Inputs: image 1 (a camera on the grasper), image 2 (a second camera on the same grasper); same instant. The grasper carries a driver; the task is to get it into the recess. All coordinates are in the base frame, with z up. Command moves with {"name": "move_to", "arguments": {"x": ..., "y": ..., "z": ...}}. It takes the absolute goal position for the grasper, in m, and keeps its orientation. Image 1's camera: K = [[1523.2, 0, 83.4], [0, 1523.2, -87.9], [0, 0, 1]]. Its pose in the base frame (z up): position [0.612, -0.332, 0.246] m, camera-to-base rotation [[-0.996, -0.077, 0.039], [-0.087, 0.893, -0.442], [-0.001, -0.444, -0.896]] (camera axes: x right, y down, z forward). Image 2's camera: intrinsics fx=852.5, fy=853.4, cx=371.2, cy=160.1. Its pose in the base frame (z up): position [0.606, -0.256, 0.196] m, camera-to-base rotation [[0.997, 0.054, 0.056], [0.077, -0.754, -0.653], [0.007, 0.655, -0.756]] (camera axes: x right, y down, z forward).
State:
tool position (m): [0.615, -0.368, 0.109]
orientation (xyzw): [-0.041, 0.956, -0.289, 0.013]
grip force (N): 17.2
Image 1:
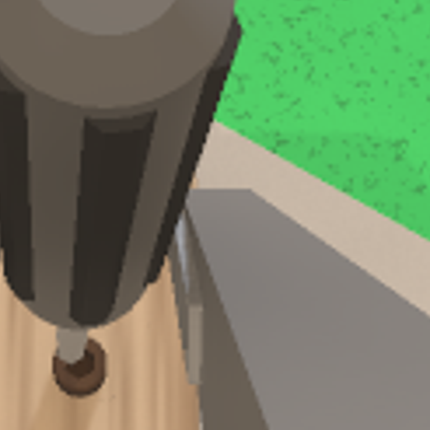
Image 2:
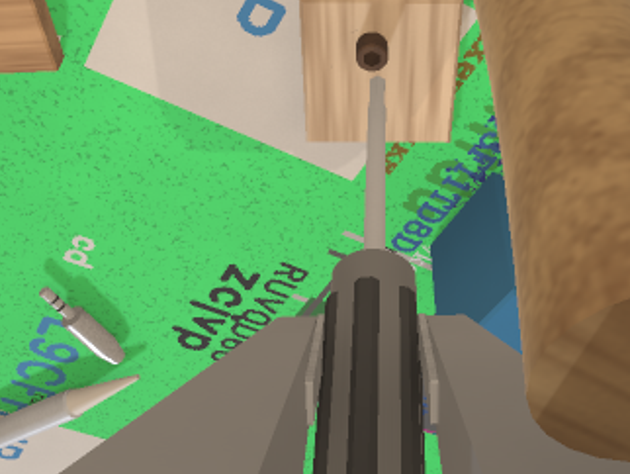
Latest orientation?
[-0.041, 0.956, -0.289, 0.013]
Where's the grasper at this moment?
[0.615, -0.368, 0.109]
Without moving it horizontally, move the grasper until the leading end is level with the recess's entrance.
{"name": "move_to", "arguments": {"x": 0.615, "y": -0.368, "z": 0.100}}
